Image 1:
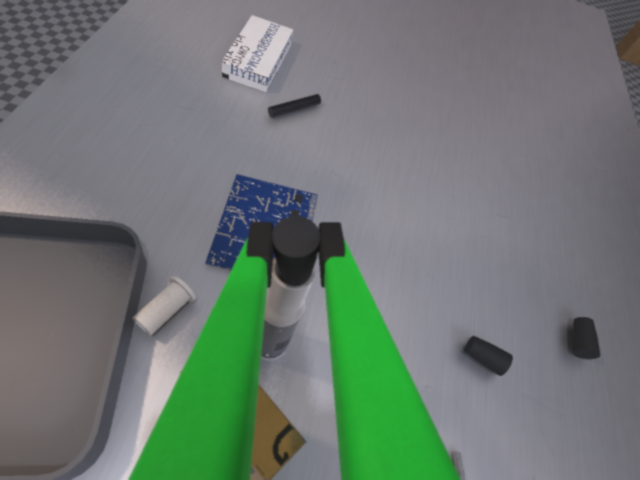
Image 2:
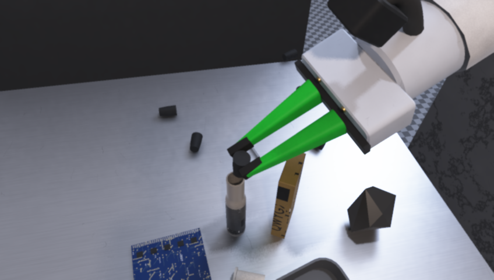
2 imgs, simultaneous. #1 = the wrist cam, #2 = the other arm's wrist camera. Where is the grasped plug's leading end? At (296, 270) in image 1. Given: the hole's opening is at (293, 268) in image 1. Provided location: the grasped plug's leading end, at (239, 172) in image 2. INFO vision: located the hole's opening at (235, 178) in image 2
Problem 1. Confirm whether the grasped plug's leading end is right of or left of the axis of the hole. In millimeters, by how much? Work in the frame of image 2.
right, 4 mm
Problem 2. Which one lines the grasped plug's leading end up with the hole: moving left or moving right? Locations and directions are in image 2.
left
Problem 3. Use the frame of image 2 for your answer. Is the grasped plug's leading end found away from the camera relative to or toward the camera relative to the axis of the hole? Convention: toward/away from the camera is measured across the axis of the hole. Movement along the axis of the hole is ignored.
away
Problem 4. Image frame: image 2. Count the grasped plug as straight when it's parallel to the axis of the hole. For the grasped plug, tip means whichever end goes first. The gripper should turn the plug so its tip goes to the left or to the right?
So the tip goes to the right.
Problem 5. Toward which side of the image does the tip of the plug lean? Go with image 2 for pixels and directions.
Left
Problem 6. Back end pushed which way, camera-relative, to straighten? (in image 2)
Away from the camera.
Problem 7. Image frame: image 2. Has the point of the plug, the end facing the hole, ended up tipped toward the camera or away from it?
Away from it
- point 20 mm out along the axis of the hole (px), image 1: (302, 242)
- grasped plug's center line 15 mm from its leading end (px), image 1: (296, 250)
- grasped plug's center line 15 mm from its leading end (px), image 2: (241, 163)
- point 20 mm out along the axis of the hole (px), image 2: (235, 164)
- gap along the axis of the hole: 7 mm
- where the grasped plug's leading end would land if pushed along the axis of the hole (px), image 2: (239, 176)
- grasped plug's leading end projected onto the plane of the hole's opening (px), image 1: (293, 279)
